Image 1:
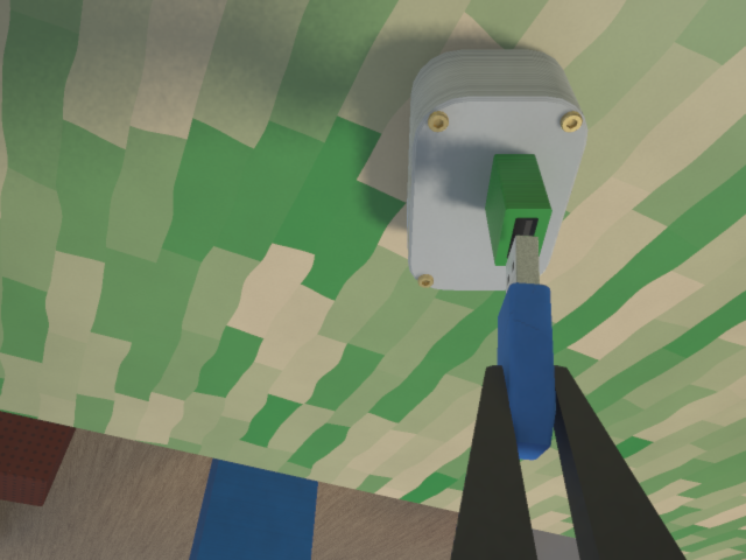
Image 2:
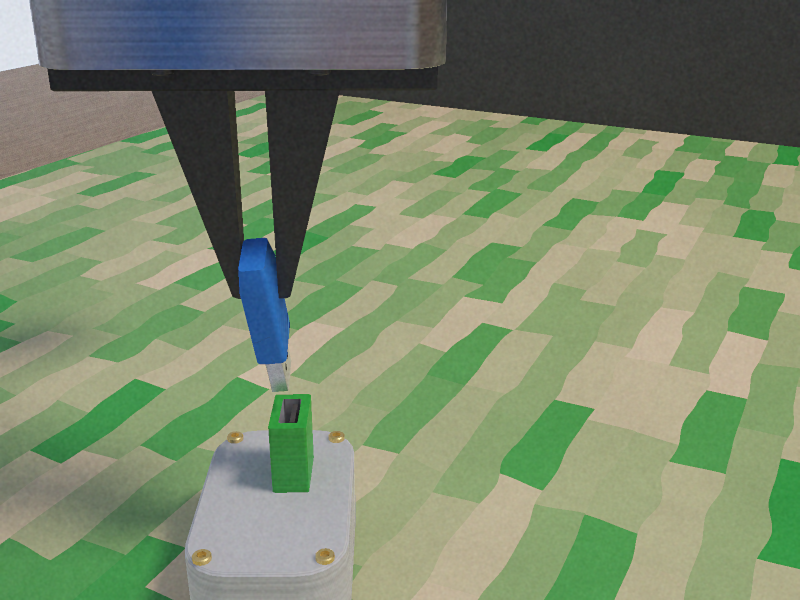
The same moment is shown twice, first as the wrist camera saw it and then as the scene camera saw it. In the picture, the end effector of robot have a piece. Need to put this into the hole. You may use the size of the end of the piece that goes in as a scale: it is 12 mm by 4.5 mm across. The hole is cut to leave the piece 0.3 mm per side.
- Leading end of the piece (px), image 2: (281, 376)
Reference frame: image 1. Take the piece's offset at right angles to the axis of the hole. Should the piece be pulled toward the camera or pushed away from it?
pushed
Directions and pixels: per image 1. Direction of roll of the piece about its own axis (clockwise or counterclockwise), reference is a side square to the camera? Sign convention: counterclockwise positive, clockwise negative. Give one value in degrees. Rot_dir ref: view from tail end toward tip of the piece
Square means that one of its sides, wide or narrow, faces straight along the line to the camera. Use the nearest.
-11.3
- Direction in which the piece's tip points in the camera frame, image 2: [0.09, 0.77, 0.63]
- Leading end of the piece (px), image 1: (521, 250)
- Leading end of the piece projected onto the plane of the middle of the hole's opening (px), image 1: (515, 224)
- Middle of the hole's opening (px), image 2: (290, 410)
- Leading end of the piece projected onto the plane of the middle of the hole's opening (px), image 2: (283, 402)
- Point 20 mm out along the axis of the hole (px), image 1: (537, 306)
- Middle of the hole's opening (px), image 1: (522, 239)
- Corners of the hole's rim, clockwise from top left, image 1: (515, 217), (539, 217), (528, 258), (506, 258)
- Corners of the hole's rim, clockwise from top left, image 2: (283, 398), (301, 398), (297, 423), (278, 423)
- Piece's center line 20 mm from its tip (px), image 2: (268, 320)
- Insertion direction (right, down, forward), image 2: [0.00, 0.91, 0.42]
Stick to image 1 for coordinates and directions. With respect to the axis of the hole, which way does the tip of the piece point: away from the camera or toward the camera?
Toward
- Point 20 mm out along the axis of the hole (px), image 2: (286, 345)
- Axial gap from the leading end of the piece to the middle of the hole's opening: 8.3 mm
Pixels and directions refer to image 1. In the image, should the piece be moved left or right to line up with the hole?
Right
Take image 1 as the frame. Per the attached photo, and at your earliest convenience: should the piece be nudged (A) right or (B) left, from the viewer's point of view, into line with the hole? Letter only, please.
A
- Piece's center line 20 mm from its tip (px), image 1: (523, 338)
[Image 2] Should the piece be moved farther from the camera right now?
No
